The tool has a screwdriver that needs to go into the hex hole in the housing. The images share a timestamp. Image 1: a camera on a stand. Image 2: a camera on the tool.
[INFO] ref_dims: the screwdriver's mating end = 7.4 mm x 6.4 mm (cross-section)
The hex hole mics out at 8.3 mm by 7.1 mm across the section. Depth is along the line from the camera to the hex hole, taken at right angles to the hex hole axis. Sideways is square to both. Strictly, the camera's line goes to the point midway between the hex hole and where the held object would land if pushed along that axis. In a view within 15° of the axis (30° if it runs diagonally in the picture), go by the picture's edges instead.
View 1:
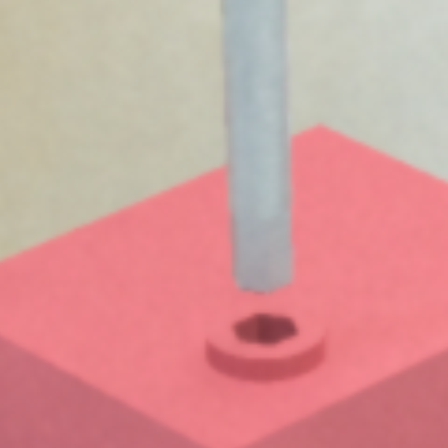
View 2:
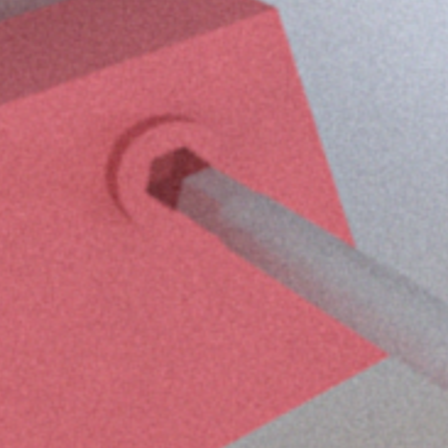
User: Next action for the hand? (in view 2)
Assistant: It's lined up and straight, so guide it straight in.
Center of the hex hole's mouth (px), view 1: x=265, y=329
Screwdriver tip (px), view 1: x=262, y=281
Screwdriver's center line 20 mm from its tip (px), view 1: x=257, y=125
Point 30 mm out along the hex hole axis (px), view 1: x=259, y=96
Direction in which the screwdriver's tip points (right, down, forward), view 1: [0.03, 0.90, 0.44]
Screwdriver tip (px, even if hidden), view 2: x=205, y=195
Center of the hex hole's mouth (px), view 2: x=178, y=178
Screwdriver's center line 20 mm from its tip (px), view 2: x=295, y=251
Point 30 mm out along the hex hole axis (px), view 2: x=311, y=261
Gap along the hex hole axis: 6 mm
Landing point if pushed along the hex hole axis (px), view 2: x=180, y=179
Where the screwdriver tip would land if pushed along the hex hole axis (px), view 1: x=263, y=328
